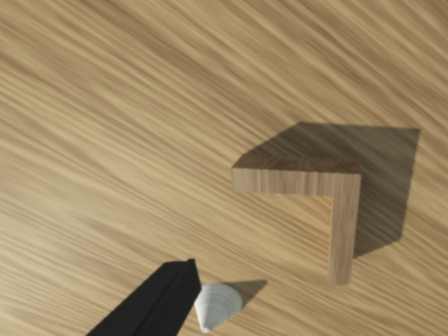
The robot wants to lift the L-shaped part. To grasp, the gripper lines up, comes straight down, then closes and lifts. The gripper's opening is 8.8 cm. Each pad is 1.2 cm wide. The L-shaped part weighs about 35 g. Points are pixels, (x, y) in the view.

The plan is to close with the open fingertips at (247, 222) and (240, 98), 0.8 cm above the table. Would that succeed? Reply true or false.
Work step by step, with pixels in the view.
Way in: clear.
The fingers overlap it by 1.6 cm from their tips.
Width at the pads: 1.5 cm
Once gripped, the pads press on it head-on.
Weight: about 35 g
Center of mass: (320, 203), 5.5 cm horizontally from the middle of where it's gripped
The pads can hold that.
Answer: true
